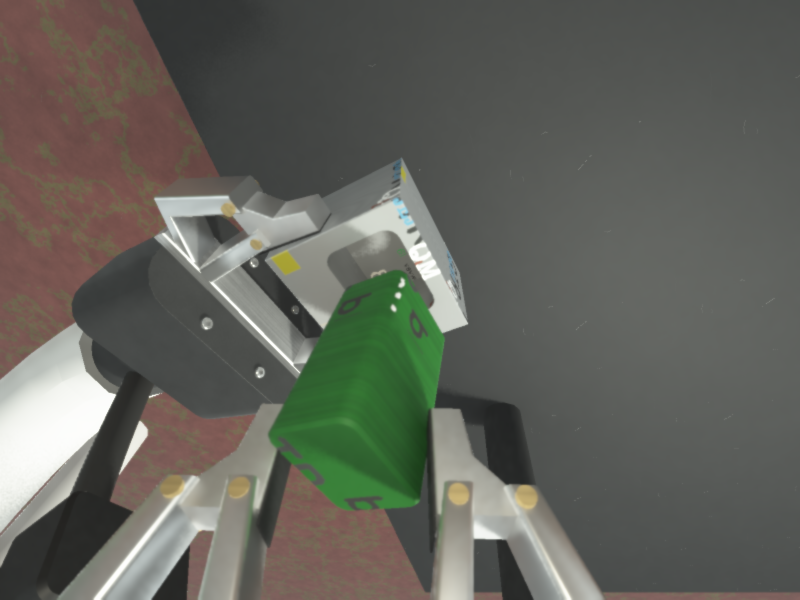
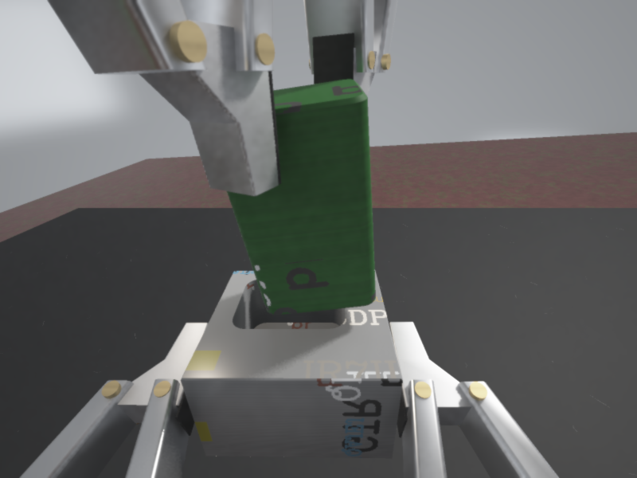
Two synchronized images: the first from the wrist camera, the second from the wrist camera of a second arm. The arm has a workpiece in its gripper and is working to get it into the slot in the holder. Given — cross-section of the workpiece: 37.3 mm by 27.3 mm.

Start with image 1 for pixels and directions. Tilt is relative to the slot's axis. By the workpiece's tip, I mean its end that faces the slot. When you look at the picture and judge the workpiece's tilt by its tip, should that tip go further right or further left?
The tip should go further left.
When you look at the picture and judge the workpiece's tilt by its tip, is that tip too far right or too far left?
The tip is too far right.
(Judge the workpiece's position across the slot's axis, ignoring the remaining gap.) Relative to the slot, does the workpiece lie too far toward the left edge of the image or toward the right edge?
It lies too far toward the right edge.
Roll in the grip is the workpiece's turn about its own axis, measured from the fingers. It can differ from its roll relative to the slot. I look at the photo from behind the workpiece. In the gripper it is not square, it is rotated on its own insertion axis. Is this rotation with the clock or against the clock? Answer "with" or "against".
against
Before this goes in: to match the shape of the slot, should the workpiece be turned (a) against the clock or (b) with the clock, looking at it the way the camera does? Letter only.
b
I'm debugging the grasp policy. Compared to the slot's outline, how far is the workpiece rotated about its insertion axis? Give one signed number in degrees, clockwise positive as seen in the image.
-1.5°
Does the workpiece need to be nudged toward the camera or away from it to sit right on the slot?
Toward it
